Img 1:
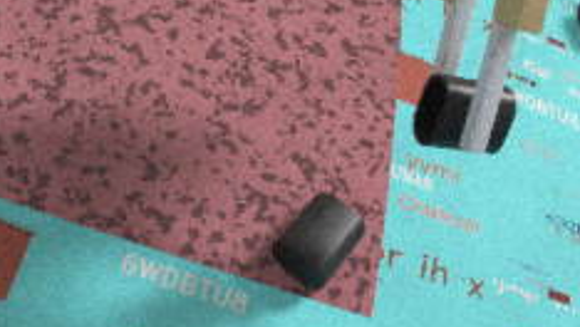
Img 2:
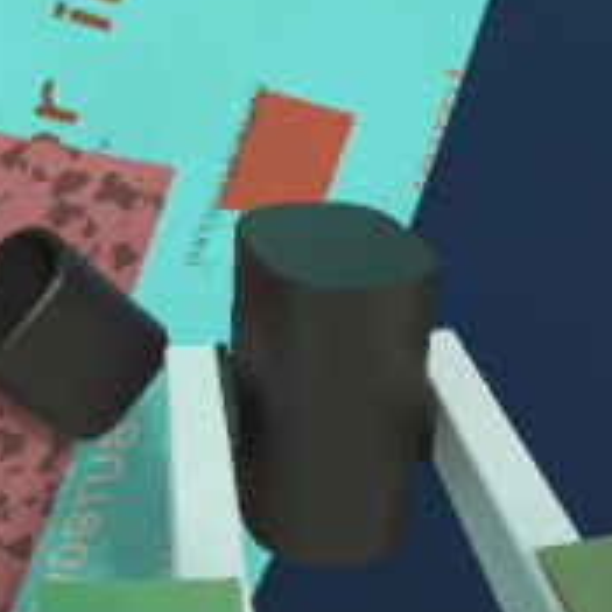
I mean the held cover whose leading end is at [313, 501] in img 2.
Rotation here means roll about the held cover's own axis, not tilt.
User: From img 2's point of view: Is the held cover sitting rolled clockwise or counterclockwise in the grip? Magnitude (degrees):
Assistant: 10 degrees counterclockwise
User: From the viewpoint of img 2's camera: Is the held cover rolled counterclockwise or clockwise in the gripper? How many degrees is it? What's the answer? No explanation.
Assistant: 10 degrees counterclockwise
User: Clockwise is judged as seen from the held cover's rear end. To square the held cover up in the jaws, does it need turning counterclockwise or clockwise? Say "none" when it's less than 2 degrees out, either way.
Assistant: clockwise
